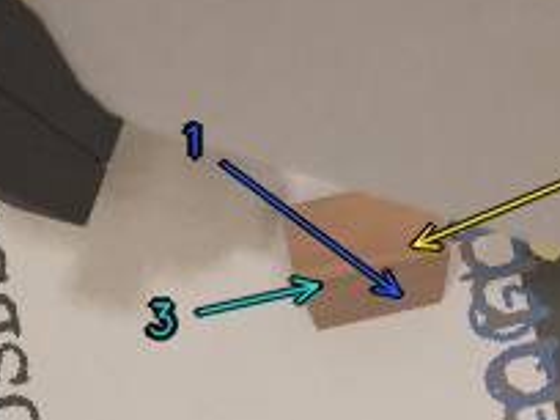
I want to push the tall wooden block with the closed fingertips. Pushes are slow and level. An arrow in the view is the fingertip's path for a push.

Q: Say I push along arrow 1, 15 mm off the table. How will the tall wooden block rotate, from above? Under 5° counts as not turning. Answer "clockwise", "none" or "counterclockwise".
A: counterclockwise
